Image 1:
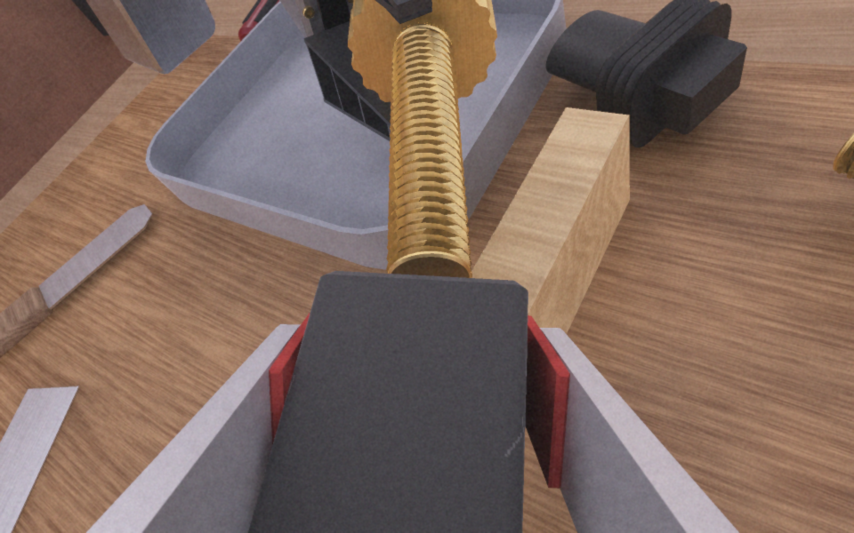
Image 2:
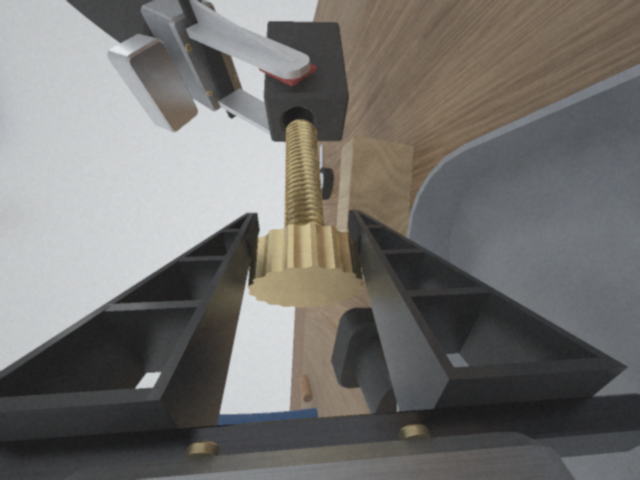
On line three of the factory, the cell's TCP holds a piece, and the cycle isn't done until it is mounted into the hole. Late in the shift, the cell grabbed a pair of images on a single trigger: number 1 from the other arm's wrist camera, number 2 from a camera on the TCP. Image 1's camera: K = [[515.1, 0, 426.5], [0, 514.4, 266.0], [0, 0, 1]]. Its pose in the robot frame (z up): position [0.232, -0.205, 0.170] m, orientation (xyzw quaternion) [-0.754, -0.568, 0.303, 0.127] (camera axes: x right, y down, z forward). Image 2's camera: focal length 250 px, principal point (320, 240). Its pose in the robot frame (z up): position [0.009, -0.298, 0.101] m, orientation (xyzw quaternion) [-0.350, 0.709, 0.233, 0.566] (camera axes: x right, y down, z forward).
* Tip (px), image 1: (429, 279)
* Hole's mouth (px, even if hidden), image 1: (433, 321)
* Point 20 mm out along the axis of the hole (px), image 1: (444, 245)
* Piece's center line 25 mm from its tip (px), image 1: (427, 196)
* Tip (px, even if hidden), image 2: (301, 132)
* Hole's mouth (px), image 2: (298, 122)
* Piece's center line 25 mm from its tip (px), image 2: (302, 159)
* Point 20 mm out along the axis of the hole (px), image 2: (299, 146)
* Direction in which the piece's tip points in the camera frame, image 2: [-0.06, -0.85, 0.52]
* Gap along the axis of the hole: 11.3 mm
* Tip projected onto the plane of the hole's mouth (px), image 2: (300, 119)
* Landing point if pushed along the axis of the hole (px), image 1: (423, 323)

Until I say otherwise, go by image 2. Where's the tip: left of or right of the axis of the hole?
Right

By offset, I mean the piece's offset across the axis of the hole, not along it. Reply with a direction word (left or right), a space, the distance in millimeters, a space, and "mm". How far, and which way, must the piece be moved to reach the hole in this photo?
left 1.4 mm

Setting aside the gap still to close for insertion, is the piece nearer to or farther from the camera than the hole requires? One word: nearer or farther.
nearer

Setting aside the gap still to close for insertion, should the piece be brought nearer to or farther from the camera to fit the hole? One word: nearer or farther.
farther

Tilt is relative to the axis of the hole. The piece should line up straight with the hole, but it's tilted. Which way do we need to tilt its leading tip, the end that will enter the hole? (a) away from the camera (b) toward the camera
b

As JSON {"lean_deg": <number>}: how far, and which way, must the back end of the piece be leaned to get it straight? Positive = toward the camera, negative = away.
{"lean_deg": -9}

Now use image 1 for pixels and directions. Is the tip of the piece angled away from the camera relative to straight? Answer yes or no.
no

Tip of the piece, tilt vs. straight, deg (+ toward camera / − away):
2°
